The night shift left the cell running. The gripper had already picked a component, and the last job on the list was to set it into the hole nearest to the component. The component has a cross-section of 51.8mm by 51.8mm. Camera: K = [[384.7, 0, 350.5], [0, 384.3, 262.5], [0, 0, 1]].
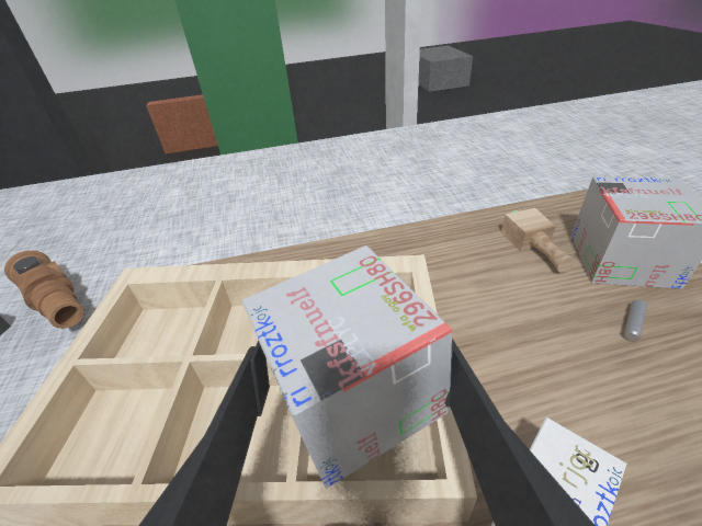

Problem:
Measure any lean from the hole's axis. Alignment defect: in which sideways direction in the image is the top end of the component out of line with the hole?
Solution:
Left

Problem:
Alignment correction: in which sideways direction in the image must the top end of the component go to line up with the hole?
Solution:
Right

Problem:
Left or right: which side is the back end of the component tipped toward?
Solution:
Left

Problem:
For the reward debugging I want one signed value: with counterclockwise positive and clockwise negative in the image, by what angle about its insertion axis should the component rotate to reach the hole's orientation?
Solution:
-28°

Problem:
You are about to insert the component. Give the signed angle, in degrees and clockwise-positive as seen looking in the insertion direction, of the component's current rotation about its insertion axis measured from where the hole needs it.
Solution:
-28°

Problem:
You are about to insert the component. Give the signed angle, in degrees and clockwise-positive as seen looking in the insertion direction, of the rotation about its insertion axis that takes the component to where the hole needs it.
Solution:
+28°

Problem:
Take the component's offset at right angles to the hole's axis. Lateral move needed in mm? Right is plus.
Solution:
4.4 mm

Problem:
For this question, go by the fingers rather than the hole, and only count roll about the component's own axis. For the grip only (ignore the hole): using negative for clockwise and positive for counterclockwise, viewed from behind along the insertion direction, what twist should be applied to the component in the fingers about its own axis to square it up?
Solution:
-26°

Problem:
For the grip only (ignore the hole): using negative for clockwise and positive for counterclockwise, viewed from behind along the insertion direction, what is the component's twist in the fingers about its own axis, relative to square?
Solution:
26°
